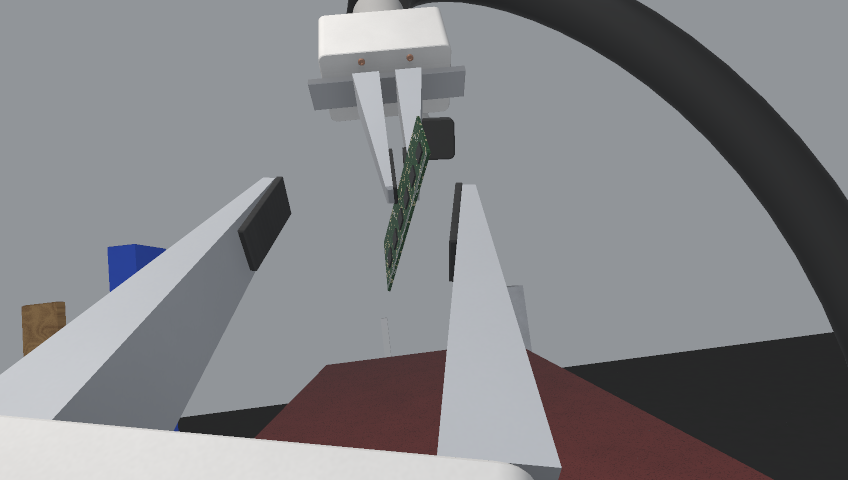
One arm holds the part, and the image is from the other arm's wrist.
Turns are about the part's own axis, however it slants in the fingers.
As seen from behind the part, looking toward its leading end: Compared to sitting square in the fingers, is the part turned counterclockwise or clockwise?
Counterclockwise

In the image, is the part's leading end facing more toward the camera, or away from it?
Toward

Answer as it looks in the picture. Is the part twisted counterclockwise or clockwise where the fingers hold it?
Clockwise

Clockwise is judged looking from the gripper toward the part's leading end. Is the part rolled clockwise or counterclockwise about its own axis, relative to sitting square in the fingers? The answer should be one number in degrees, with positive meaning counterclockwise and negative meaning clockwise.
18
